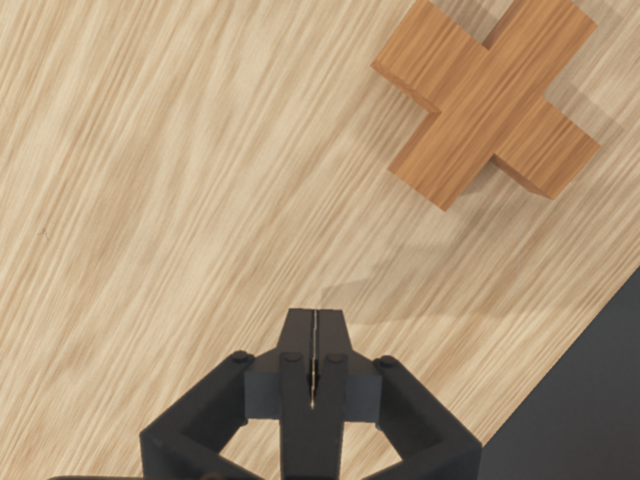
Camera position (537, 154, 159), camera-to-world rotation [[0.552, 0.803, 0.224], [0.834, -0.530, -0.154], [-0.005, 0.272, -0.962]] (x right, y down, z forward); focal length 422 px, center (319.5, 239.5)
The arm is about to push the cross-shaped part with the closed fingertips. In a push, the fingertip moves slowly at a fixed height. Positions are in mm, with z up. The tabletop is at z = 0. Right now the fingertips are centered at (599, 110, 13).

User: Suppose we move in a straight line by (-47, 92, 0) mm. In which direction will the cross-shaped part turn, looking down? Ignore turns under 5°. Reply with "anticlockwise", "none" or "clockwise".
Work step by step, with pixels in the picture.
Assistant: The push goes from (315, 327) to (470, 75).
In the picture, it goes mostly up.
The center of mass is at (481, 104). Projected to the push's height, it's at (486, 104).
The push's line passes left of the center of mass.
Pushing up, left of the center of mass, turns it clockwise.
Answer: clockwise
